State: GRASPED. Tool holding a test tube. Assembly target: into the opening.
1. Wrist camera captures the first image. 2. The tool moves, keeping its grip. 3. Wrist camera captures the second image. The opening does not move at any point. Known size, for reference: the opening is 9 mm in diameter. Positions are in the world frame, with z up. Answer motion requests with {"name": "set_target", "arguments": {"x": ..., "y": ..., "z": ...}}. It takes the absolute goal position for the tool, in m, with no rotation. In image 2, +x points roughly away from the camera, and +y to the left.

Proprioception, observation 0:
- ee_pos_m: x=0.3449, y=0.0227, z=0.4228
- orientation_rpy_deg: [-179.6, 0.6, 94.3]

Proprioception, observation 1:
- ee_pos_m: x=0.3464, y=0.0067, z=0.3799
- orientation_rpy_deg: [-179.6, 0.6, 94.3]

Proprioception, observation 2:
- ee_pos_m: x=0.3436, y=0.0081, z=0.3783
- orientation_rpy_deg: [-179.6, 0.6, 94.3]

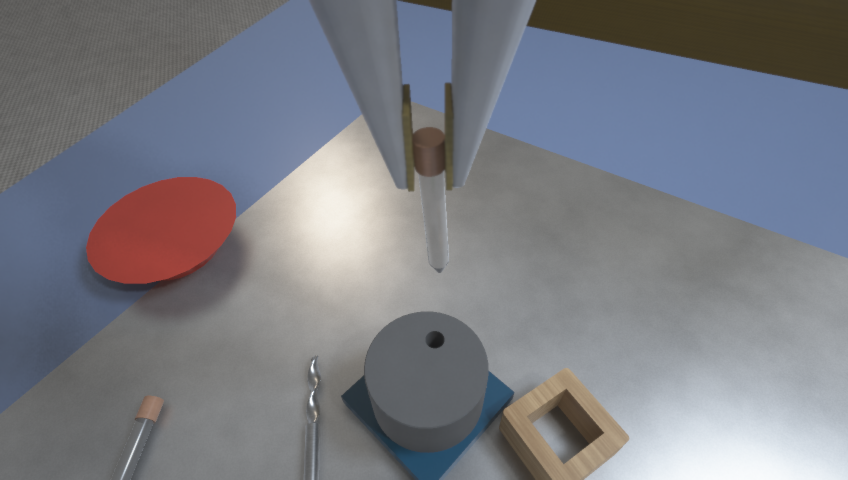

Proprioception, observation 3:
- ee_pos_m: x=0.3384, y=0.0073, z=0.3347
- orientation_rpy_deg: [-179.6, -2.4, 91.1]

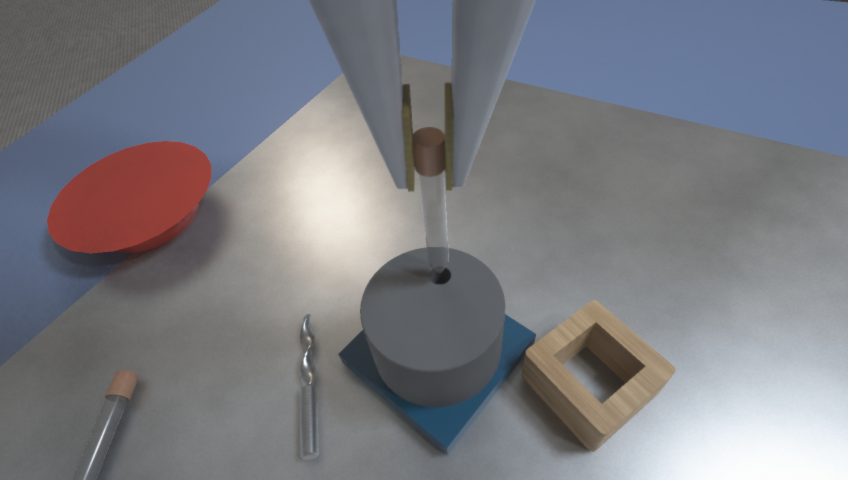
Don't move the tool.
{"name": "set_target", "arguments": {"x": 0.3384, "y": 0.0073, "z": 0.3347}}

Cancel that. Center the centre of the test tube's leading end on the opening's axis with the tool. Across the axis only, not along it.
{"name": "set_target", "arguments": {"x": 0.3385, "y": 0.0073, "z": 0.3347}}

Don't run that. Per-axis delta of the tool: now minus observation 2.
x=-0.0052, y=-0.0008, z=-0.0436
